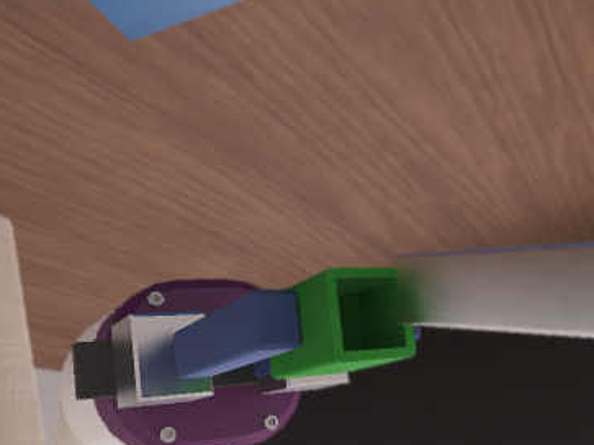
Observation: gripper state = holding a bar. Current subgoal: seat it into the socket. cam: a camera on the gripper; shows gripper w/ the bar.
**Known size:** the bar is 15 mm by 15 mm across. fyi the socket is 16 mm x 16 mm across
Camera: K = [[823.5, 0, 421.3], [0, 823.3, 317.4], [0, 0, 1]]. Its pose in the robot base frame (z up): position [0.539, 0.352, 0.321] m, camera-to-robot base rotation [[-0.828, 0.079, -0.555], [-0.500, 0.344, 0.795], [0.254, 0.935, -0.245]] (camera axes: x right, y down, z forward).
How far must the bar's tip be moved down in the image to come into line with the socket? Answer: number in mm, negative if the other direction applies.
1.0

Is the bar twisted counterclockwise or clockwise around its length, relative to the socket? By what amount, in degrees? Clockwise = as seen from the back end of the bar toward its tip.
clockwise, 1°

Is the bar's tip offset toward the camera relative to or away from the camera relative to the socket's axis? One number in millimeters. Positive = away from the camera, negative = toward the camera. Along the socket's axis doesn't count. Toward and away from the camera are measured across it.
10.8

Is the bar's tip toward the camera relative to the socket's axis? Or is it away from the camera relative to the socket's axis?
away

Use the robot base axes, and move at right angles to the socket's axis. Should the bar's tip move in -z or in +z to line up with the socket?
+z

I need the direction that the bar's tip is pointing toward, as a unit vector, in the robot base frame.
[-0.01, 0.93, -0.37]

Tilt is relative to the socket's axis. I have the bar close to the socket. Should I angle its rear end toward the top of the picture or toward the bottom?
Top

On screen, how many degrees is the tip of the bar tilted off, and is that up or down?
11°, up

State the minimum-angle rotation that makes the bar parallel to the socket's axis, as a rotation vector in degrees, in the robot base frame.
[11, 0, -1]

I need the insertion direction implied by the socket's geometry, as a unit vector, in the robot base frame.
[0.00, 0.98, -0.19]

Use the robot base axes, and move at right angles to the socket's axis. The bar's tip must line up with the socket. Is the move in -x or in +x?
+x

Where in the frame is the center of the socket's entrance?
(371, 313)

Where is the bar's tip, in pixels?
(425, 289)

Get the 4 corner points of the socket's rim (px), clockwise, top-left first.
(335, 277), (398, 276), (407, 347), (343, 351)

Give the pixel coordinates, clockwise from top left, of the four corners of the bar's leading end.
(396, 254), (453, 255), (453, 322), (396, 324)

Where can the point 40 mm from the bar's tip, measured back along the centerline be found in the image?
(549, 289)

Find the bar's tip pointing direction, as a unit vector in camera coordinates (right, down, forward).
[-0.55, -0.03, 0.83]

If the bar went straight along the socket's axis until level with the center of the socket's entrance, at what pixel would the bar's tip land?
(408, 295)

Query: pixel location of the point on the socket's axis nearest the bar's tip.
(388, 307)

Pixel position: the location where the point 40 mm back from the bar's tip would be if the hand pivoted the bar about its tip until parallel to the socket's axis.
(546, 246)
